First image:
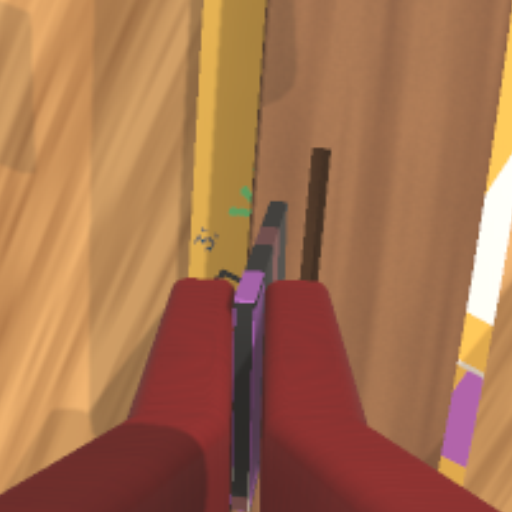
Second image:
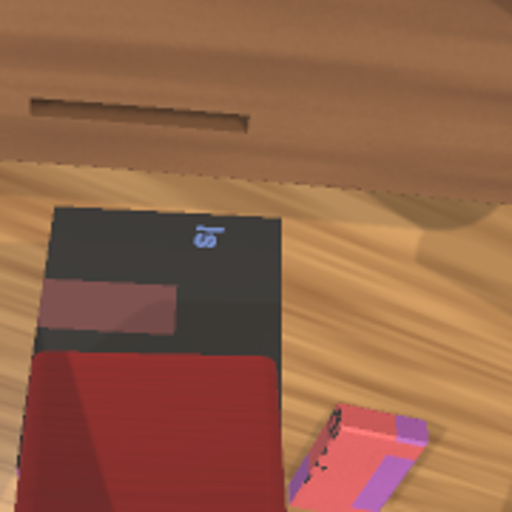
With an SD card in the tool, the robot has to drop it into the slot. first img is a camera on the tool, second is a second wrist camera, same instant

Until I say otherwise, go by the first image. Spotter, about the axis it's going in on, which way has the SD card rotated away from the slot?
Counterclockwise
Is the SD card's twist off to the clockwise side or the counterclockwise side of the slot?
counterclockwise
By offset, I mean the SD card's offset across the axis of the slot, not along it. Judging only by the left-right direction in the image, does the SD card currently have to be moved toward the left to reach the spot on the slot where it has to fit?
No
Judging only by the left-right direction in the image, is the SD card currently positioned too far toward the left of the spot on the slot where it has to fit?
Yes
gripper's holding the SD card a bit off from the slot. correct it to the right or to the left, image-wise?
to the right
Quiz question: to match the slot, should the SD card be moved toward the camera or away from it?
Toward it
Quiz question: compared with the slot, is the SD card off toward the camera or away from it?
Away from it
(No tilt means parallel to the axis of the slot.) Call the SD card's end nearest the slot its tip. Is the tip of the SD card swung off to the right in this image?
Yes.
